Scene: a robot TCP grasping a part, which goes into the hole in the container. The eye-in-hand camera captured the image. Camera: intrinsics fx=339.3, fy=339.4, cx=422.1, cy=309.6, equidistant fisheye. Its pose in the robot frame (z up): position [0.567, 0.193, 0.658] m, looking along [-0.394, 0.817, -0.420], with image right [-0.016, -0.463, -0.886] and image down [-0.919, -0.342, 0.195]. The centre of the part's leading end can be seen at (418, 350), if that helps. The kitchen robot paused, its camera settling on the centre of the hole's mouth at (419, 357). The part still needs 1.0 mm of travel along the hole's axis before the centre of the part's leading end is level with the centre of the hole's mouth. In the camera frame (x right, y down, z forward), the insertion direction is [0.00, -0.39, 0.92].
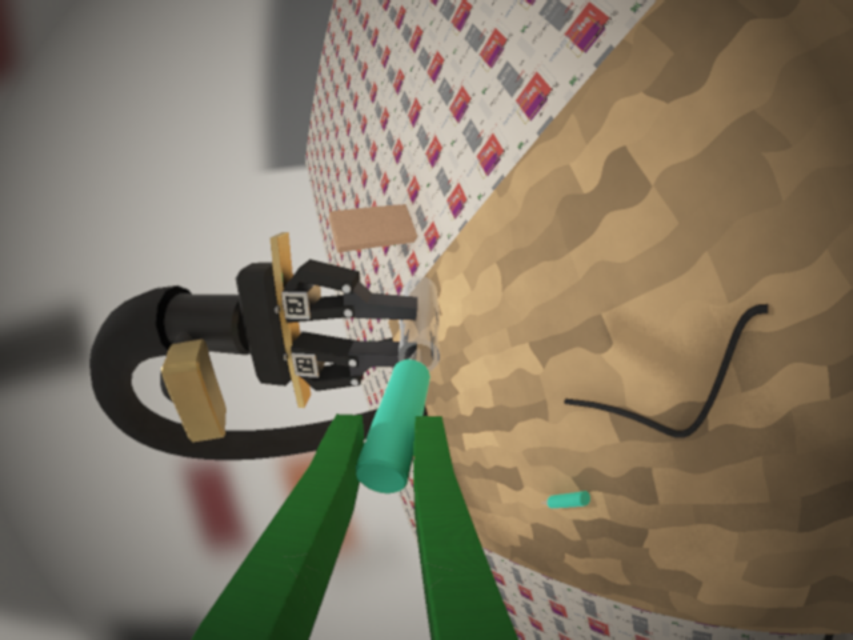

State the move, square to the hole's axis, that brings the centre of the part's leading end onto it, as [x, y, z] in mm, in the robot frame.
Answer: [-4.7, 0.0, 0.0]
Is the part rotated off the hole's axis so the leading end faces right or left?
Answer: right
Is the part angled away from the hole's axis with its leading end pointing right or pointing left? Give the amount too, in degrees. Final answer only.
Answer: 7.8° right
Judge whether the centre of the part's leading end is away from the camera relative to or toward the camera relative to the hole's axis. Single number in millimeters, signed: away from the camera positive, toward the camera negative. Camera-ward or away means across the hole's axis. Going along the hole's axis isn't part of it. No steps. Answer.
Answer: -4.7
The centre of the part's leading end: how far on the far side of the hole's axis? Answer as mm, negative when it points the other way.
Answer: -4.7
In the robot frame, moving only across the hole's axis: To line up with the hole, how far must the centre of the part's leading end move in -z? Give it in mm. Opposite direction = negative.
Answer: 0.0
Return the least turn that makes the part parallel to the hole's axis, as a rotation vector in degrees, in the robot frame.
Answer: [8, 0, 0]
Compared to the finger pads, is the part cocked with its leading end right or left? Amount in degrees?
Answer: 7.8° right
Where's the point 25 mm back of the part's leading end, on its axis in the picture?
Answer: (411, 376)
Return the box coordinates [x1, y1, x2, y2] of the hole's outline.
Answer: [404, 344, 433, 369]
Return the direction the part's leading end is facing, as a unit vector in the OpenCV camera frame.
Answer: [0.14, -0.39, 0.91]
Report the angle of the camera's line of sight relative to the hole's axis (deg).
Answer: 31.1
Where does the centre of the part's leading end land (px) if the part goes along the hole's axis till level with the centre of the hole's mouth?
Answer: (418, 349)
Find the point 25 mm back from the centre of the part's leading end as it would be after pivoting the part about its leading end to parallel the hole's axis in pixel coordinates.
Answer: (418, 376)
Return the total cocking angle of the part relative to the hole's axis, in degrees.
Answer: 7.8
